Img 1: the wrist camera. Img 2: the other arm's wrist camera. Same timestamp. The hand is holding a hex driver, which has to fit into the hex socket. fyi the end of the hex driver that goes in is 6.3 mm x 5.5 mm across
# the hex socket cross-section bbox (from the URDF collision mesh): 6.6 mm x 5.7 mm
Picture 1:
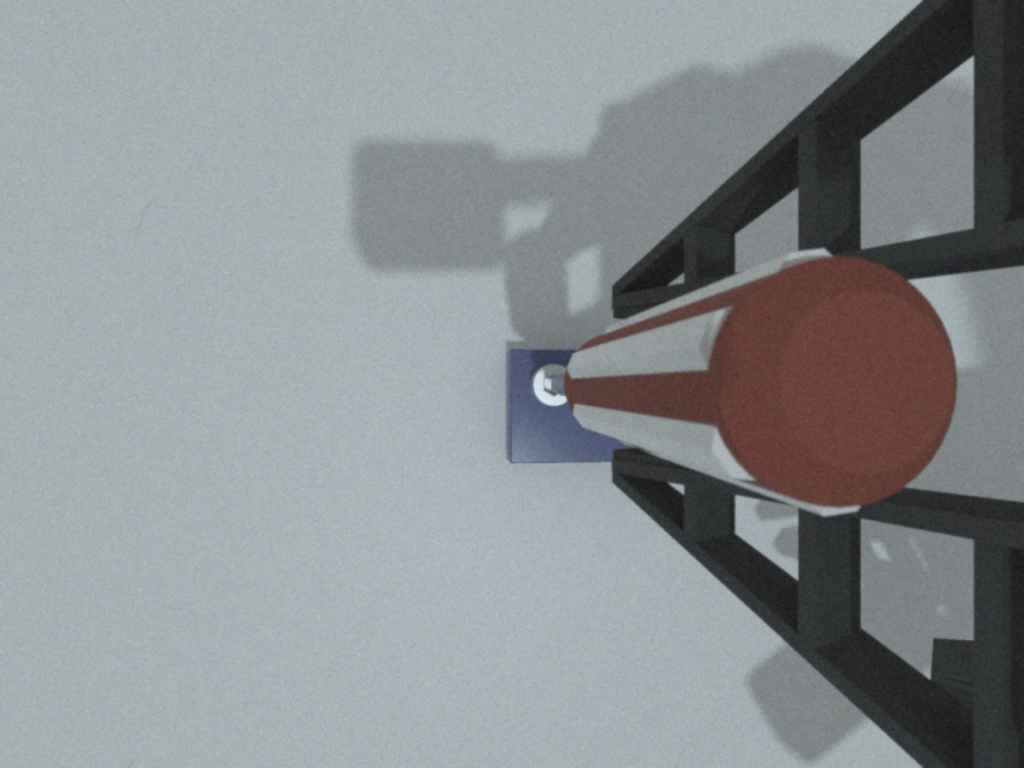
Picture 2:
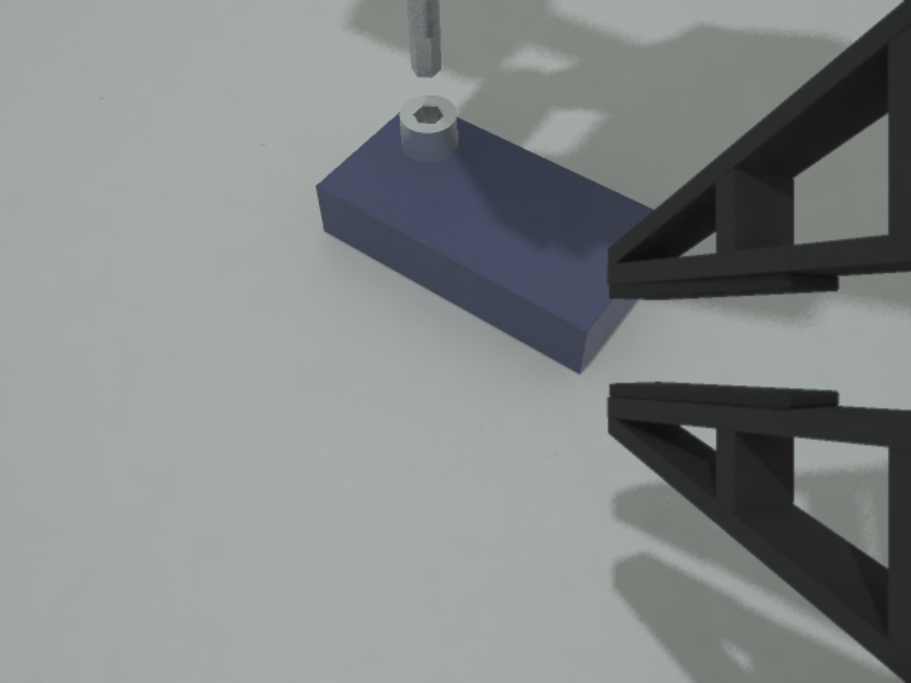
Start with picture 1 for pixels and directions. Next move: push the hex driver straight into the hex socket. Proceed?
Yes. It's lined up and straight, so guide it straight in.
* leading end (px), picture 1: (560, 384)
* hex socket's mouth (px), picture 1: (554, 384)
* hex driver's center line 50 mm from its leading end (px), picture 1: (601, 384)
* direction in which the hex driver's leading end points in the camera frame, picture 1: [-0.09, 0.00, 1.00]
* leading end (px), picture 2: (426, 70)
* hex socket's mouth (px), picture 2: (428, 113)
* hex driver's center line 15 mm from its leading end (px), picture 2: (423, 6)
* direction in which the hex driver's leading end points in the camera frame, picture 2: [0.01, 0.58, 0.81]
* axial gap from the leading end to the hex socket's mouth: 11.4 mm
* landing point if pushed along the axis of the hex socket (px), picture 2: (428, 113)
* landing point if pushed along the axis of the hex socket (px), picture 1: (554, 384)
